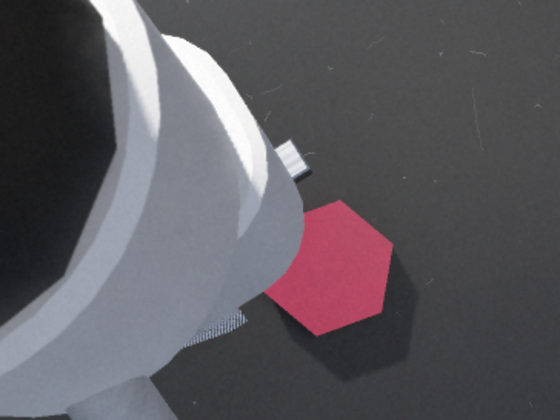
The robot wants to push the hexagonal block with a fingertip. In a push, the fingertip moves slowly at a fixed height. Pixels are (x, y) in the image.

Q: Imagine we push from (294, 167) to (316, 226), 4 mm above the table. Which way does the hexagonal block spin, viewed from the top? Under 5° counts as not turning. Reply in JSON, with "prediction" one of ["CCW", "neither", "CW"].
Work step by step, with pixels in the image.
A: In the image, it goes mostly down.
The center of mass is at (328, 266).
The push's line passes through the center of mass.
Pushing down, through the center of mass, slides it with almost no turn.
Answer: {"prediction": "neither"}
